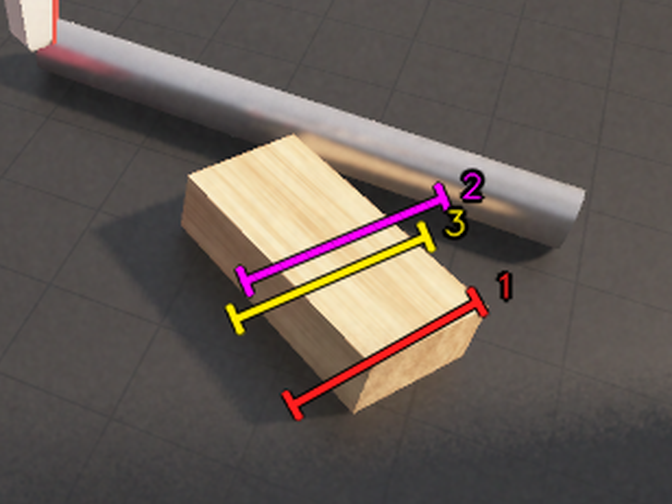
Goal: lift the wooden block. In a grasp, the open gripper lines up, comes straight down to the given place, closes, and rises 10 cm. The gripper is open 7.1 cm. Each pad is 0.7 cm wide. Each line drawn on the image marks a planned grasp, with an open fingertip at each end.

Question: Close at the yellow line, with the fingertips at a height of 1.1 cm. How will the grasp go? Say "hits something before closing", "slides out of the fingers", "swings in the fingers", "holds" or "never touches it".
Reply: holds
